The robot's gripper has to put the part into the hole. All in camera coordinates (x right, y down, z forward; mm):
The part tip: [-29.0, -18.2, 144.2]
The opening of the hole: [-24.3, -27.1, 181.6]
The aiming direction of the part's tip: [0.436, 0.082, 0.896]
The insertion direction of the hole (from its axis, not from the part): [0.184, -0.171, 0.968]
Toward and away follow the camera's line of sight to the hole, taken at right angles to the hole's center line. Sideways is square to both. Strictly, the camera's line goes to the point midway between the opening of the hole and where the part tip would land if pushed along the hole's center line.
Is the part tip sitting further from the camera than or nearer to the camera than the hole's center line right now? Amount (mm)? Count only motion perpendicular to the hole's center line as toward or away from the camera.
nearer, 2.2 mm

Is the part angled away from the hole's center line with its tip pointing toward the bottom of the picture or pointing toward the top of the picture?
down

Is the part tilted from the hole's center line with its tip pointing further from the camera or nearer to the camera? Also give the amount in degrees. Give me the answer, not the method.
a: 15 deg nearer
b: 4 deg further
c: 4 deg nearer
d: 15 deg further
a

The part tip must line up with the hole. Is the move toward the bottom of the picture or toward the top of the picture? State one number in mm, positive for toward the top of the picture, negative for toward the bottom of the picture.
2.5
